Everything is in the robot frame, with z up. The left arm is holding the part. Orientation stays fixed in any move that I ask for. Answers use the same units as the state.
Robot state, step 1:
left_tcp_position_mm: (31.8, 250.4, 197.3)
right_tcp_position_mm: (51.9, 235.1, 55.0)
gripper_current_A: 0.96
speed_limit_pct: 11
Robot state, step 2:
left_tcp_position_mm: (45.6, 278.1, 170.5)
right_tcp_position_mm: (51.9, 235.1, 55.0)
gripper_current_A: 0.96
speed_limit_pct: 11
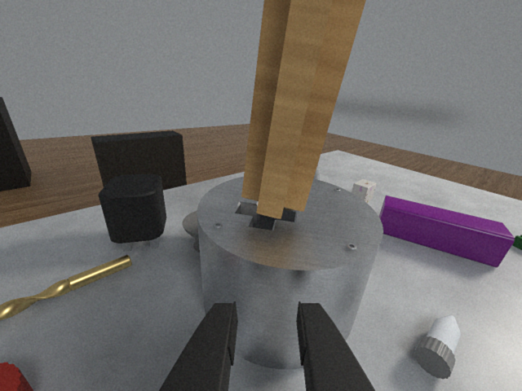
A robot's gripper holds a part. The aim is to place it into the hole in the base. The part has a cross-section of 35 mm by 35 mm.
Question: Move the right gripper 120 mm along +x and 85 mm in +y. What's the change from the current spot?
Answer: (120.0, 85.0, 0.0)

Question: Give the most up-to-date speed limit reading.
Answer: 11%

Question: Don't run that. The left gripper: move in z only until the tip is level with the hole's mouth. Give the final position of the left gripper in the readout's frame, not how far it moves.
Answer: (45.6, 278.1, 160.8)
